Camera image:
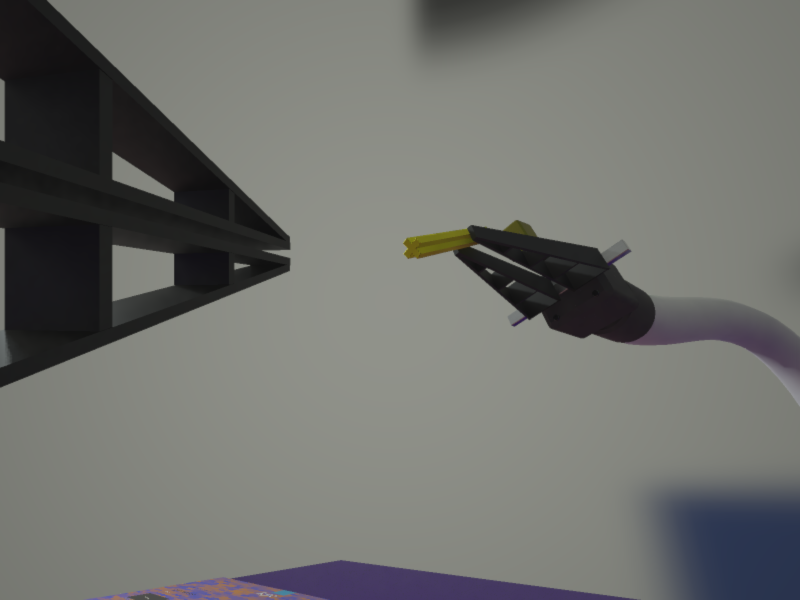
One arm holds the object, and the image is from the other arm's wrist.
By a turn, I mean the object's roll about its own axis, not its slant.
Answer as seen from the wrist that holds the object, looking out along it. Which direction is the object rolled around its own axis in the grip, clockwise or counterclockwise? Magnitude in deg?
Clockwise, 8°
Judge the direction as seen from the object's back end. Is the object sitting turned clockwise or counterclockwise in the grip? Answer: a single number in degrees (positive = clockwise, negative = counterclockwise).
8
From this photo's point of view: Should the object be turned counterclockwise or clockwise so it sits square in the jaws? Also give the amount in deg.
Clockwise, 8°
